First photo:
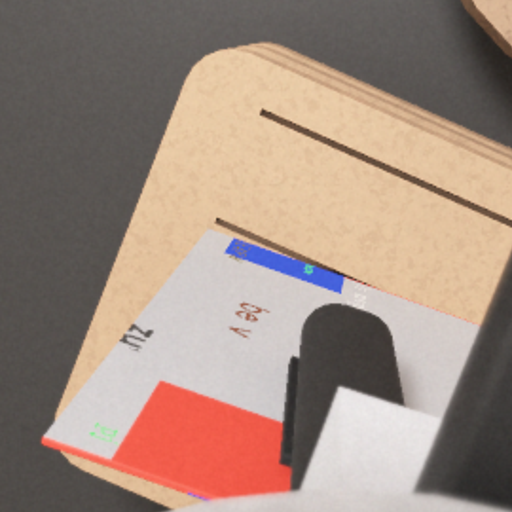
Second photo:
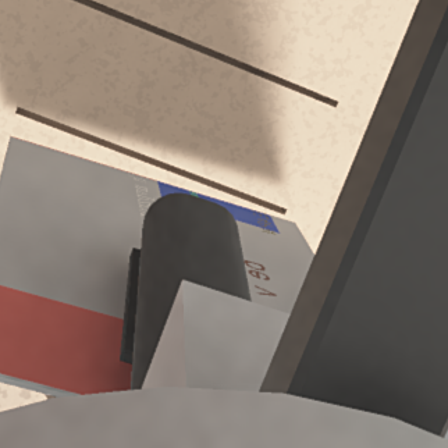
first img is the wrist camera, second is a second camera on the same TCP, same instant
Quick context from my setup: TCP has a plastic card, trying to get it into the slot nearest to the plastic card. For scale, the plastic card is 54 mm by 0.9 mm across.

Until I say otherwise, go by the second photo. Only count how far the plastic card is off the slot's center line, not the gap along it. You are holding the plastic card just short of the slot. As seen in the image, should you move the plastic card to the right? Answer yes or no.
Yes

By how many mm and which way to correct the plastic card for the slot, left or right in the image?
0.8 mm right

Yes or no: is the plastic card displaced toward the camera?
No

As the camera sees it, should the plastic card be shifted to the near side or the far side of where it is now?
the near side

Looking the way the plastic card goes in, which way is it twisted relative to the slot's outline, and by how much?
Counterclockwise, 4°

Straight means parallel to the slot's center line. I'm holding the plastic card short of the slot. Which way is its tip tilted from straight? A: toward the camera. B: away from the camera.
B

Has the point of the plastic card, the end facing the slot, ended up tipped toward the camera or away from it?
Away from it

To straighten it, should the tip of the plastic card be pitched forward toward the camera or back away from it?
The tip should be pitched forward toward the camera.
